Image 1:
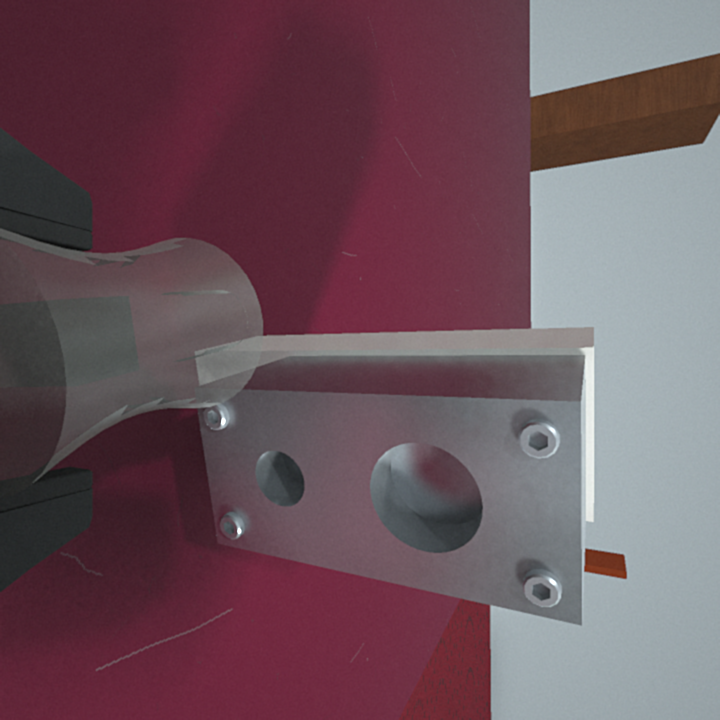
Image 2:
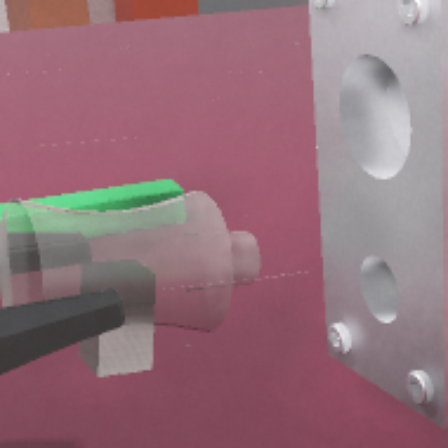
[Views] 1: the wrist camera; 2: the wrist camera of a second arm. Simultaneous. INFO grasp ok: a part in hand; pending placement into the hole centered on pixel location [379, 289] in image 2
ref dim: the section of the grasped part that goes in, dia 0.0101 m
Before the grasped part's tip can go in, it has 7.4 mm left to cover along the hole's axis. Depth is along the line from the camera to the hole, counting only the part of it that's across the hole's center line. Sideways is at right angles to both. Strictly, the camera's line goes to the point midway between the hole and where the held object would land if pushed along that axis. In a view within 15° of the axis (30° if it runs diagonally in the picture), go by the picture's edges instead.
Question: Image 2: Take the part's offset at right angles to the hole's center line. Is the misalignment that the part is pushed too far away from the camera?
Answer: Yes
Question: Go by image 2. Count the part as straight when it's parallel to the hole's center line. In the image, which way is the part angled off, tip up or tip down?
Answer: Tip down
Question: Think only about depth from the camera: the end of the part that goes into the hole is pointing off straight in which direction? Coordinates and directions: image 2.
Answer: Away from the camera
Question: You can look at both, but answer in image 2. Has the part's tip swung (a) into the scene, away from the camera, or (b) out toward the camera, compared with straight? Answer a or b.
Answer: a
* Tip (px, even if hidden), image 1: [222, 319]
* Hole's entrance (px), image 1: [279, 478]
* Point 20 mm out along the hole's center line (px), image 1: [204, 532]
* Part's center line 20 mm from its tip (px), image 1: [135, 333]
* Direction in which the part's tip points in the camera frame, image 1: [0.30, -0.17, 0.94]
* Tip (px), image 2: [248, 257]
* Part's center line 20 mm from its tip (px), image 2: [145, 266]
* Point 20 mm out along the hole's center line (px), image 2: [274, 320]
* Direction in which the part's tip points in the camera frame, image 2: [0.82, -0.07, 0.57]
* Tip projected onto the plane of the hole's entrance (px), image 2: [283, 248]
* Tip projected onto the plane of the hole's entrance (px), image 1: [250, 314]
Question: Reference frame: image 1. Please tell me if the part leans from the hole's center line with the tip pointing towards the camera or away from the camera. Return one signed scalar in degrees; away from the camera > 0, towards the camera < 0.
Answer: 9
